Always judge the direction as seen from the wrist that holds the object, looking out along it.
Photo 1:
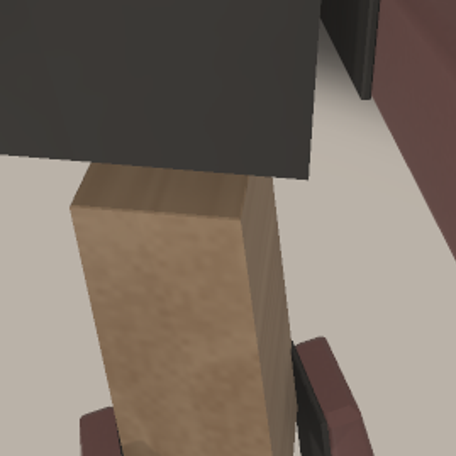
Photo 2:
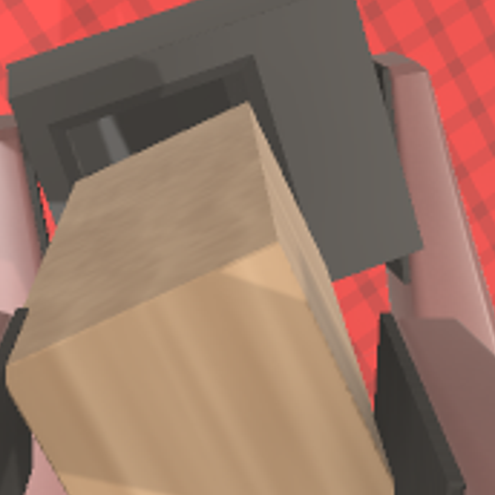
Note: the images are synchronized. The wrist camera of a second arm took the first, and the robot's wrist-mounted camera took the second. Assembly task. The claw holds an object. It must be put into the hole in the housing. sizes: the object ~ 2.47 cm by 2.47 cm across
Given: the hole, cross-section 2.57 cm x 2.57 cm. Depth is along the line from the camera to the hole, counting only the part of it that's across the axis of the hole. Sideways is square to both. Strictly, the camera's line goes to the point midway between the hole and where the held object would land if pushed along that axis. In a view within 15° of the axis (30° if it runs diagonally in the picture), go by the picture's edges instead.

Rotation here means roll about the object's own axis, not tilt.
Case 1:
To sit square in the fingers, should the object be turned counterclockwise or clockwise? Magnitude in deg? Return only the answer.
27° clockwise
